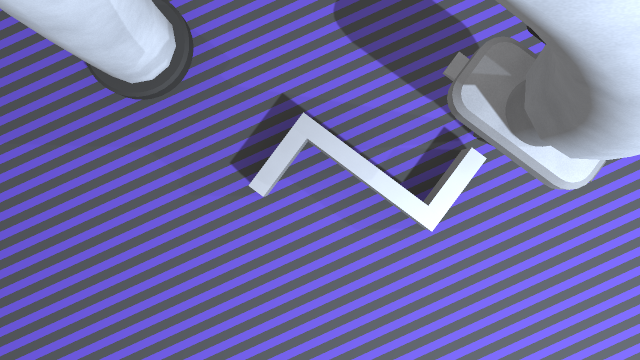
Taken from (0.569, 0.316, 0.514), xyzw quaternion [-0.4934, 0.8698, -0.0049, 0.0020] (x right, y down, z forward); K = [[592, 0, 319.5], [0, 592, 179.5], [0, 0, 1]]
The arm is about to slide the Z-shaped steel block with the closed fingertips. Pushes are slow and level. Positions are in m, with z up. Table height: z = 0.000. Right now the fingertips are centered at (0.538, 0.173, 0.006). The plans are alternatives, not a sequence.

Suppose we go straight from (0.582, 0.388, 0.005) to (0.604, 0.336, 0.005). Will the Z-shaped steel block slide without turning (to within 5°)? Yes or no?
No

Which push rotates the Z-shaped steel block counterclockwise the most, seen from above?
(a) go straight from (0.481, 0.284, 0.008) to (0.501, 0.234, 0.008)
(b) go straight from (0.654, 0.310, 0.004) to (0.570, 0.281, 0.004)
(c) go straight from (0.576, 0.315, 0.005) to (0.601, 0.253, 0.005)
(a)

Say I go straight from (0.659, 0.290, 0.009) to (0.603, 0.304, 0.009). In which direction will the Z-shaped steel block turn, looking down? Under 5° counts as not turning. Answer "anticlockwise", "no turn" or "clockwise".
anticlockwise

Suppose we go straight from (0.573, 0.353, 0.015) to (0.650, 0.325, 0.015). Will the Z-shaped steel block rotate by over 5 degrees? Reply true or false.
true

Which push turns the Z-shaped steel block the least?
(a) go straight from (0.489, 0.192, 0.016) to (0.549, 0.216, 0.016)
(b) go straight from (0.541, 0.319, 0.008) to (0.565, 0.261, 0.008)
(b)

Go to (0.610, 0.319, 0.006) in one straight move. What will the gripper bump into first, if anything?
The Z-shaped steel block

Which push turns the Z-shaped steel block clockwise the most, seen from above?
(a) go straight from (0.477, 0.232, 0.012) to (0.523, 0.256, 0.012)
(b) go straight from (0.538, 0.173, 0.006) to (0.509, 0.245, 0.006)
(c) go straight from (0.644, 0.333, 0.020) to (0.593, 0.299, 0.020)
(b)

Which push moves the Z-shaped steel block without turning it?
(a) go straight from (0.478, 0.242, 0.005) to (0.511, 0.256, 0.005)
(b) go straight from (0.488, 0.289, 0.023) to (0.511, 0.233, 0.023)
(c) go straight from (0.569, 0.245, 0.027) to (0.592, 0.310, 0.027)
(a)

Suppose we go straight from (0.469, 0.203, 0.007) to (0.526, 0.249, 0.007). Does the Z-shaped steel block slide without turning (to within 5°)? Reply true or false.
true

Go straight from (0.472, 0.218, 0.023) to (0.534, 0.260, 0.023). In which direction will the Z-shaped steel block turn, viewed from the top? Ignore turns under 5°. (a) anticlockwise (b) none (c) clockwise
b
